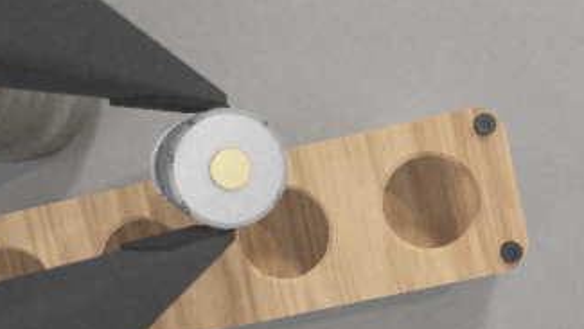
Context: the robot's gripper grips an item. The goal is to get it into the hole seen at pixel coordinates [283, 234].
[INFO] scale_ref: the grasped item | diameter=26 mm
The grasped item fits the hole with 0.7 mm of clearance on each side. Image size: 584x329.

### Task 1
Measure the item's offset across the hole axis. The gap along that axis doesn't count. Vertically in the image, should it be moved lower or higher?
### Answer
Lower

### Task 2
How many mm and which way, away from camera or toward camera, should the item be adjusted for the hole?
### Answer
16.0 mm toward the camera.

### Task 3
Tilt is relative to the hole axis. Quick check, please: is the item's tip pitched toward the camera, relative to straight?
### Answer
No

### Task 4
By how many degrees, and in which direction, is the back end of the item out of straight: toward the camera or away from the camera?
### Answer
25°, toward the camera
